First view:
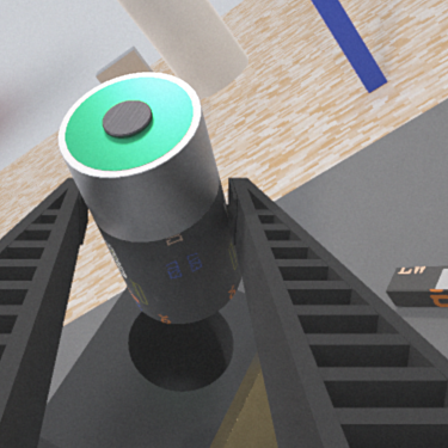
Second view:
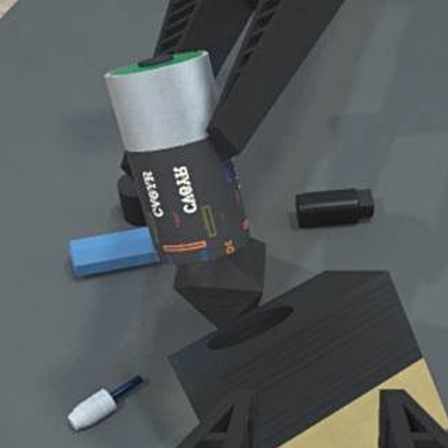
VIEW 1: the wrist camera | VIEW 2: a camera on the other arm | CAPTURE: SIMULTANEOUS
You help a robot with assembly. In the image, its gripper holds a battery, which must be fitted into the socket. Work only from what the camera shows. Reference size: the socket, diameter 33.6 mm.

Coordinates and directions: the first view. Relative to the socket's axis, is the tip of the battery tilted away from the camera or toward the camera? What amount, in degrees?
away, 1°
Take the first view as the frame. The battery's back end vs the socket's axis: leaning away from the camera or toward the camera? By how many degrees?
toward, 1°
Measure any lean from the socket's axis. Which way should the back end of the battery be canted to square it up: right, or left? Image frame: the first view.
It should be canted right.
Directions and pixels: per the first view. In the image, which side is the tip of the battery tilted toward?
Right
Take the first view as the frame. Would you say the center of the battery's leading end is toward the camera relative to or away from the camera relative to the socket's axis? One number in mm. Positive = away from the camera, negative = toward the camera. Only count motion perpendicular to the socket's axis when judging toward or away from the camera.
3.6
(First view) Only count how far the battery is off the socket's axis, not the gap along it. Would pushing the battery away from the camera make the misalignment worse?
Yes
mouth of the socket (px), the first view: (180, 341)
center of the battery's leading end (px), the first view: (185, 273)
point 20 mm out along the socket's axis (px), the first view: (182, 307)
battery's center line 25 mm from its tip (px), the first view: (165, 219)
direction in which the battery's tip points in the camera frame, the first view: [0.24, 0.65, 0.72]
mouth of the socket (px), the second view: (250, 327)
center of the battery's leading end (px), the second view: (204, 247)
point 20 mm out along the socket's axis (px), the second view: (226, 276)
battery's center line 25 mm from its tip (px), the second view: (185, 176)
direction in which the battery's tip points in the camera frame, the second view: [0.19, 0.87, 0.45]
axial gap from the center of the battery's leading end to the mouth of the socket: 32.5 mm
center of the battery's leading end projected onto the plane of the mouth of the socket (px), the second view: (243, 332)
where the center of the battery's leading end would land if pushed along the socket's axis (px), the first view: (182, 331)
